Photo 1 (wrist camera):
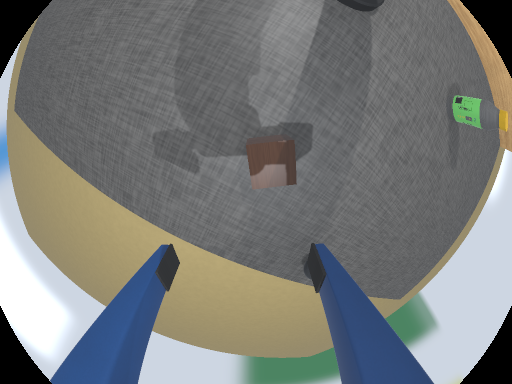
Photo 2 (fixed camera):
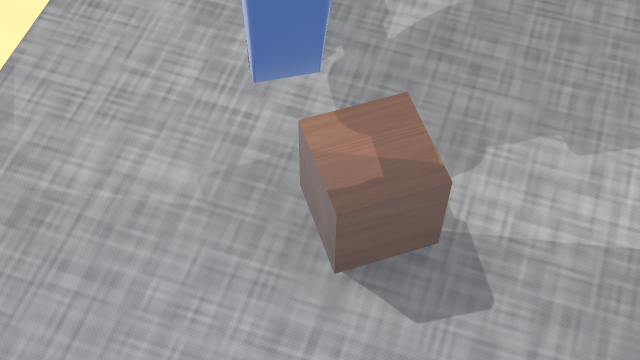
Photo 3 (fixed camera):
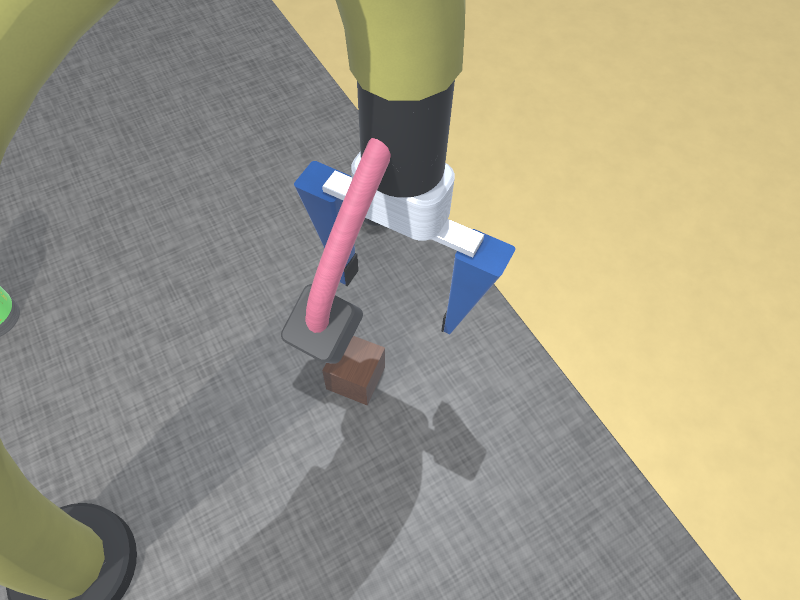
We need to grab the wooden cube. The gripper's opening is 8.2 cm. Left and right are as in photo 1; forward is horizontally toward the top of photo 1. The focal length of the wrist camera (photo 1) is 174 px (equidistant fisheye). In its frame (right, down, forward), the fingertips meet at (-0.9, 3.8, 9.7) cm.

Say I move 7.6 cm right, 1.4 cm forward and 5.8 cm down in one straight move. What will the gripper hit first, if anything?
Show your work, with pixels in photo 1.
Path of the gripper's tip: (240, 256) to (330, 191)
Height above the table: 11.2 cm to 5.4 cm
Nothing is in the way.
Answer: Nothing

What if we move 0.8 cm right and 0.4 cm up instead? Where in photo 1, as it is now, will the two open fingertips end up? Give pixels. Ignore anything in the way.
(186, 259) and (323, 256)

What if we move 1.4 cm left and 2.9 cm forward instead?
(143, 213) and (291, 212)
